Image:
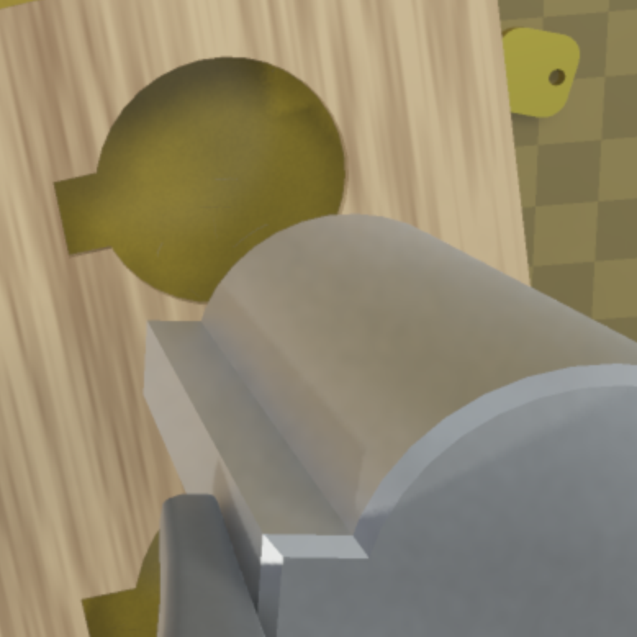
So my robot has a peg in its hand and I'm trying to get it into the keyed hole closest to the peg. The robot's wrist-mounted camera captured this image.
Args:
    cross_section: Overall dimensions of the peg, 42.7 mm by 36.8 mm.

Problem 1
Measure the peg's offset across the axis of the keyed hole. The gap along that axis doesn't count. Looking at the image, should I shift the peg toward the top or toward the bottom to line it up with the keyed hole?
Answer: Shift it toward the top of the image.
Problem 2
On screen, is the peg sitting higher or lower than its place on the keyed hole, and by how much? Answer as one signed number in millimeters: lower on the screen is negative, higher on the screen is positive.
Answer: -14 mm
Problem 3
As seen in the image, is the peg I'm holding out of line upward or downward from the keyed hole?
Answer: downward
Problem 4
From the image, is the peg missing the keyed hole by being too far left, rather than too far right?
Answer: No
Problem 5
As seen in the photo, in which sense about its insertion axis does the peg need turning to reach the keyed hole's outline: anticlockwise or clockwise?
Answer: anticlockwise
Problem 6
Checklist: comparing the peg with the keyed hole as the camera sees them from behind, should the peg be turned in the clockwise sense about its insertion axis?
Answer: No
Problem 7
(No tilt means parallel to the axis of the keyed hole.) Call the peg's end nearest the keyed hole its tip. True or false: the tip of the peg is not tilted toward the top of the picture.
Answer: True
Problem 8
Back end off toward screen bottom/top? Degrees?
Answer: Toward screen top, 2°
